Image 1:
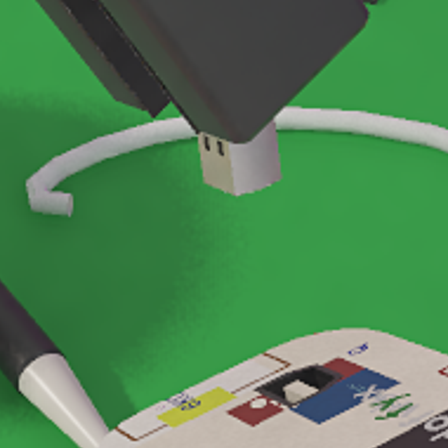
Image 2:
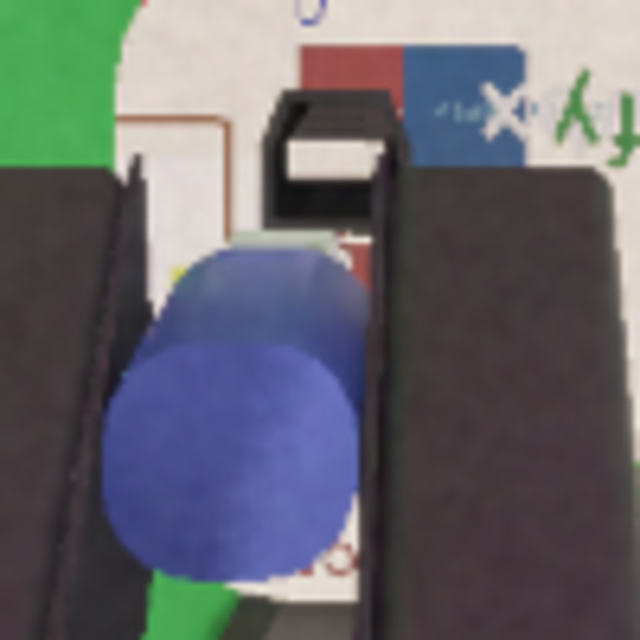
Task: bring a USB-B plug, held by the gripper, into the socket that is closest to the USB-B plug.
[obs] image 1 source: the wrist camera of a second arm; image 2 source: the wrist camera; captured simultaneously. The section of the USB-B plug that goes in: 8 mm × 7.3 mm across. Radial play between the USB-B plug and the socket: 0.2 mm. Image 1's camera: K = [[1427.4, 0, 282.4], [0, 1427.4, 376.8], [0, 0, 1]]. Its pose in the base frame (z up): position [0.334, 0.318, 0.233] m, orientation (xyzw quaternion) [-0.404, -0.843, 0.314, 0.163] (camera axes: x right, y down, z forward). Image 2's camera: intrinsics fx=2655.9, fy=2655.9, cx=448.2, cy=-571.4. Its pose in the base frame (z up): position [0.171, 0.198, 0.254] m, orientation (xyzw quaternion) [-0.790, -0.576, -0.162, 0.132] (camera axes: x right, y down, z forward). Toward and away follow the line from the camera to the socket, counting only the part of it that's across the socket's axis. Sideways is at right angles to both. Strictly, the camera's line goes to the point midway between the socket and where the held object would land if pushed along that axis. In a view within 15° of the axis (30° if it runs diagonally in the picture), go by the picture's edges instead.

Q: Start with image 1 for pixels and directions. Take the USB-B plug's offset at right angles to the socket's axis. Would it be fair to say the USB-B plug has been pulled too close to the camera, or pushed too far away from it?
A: pulled
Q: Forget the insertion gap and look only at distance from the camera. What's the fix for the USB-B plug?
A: Move it away from the camera.
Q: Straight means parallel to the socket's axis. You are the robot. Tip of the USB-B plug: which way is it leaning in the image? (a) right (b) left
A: b
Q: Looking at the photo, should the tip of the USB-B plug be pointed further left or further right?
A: It should be pointed further right.
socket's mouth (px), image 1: x=301, y=384
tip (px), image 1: x=245, y=183
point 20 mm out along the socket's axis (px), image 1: x=261, y=244
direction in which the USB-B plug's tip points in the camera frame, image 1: [0.11, 0.90, 0.42]
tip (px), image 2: x=283, y=299
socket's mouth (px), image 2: x=335, y=161
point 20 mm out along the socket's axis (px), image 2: x=289, y=249
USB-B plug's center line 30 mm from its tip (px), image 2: x=240, y=429
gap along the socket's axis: 28.5 mm
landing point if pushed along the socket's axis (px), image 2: x=349, y=166
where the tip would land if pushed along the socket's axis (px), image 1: x=302, y=386
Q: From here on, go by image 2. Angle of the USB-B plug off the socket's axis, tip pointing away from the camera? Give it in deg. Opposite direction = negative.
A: +8
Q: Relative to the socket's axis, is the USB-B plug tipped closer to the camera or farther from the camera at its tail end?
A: closer
